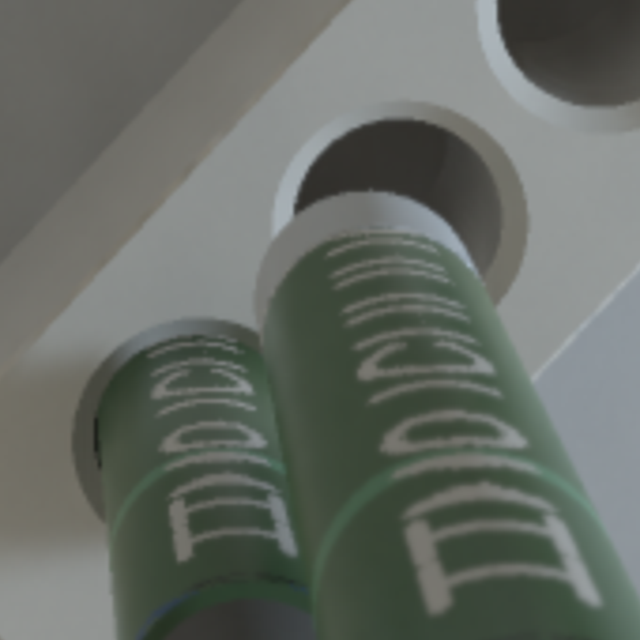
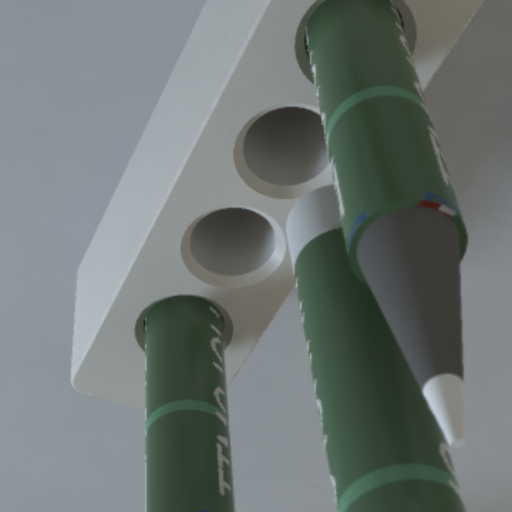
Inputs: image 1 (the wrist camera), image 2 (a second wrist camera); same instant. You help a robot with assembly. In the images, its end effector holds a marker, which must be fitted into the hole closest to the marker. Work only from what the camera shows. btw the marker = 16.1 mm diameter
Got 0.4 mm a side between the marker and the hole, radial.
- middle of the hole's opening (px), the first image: (400, 226)
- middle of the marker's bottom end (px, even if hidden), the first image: (364, 296)
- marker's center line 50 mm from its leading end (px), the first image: (442, 526)
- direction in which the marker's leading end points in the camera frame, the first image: [0.02, -0.15, 0.99]
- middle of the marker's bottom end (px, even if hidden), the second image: (333, 221)
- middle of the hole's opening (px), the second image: (289, 152)
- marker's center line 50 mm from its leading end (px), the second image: (384, 443)
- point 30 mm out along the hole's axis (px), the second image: (306, 258)
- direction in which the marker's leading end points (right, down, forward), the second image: [-0.09, -0.72, 0.69]
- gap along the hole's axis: 22.3 mm
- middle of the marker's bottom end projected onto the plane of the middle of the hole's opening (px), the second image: (319, 145)
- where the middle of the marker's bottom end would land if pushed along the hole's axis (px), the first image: (332, 226)
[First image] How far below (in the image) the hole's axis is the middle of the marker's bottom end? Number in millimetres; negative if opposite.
0.0
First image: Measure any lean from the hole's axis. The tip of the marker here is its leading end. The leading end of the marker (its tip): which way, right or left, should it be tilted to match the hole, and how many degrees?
Left, 2°
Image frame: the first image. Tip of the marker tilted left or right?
Right
